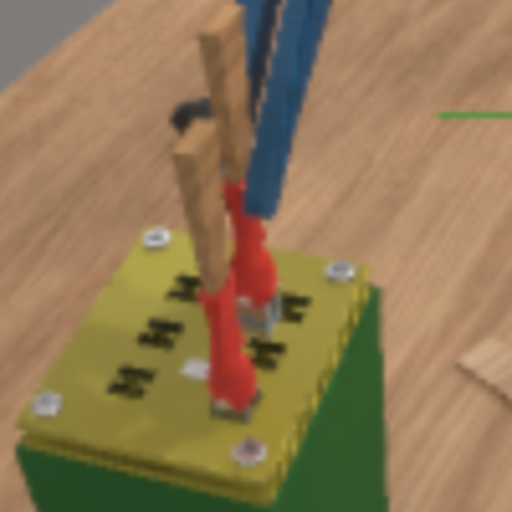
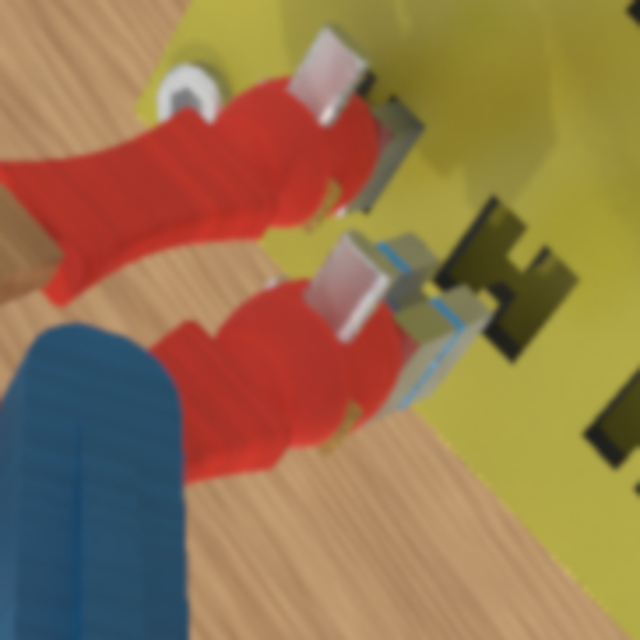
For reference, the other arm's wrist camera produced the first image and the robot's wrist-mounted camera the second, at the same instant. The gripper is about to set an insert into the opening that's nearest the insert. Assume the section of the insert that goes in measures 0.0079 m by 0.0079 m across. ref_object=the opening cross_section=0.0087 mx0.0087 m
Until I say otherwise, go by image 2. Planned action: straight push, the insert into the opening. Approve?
Yes. It's lined up and straight, so guide it straight in.

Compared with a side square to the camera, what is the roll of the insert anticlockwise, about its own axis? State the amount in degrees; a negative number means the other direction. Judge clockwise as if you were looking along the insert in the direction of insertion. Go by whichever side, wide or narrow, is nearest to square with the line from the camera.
26

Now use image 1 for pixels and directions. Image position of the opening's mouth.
x=262, y=354

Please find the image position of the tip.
x=258, y=323

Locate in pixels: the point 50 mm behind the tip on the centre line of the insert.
x=233, y=125

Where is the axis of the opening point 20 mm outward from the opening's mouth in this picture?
x=253, y=284

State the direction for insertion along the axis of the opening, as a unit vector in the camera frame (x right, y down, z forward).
[0.07, 0.71, 0.70]

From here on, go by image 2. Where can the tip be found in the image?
x=424, y=312

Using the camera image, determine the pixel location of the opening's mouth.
x=502, y=280

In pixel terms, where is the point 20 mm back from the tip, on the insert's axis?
x=231, y=393

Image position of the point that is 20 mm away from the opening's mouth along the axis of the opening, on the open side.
x=326, y=353

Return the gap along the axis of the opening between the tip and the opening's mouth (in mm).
9 mm

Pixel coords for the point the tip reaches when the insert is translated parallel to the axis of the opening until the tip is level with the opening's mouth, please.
x=502, y=280

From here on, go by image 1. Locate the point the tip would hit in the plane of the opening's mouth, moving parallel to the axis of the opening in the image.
x=262, y=354
